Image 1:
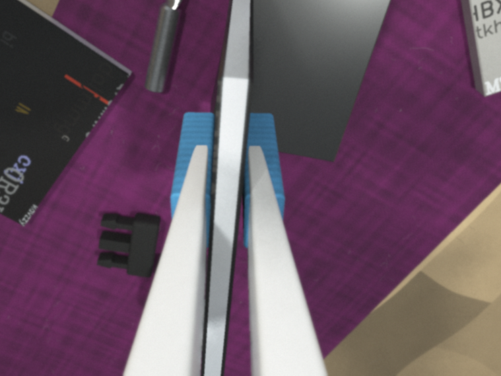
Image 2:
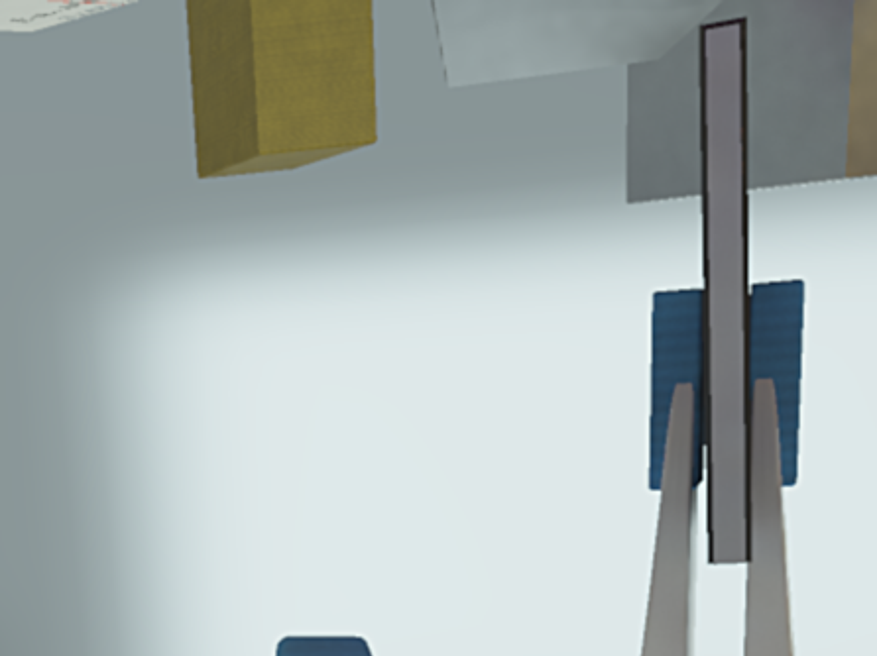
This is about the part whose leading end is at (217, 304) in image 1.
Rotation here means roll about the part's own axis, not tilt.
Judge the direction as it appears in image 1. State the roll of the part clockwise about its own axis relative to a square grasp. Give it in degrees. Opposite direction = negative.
2

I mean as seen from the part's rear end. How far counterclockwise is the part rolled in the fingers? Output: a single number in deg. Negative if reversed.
-2

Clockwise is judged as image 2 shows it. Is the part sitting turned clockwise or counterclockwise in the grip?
counterclockwise

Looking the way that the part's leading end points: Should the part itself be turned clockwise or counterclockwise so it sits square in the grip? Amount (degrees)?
counterclockwise, 2°
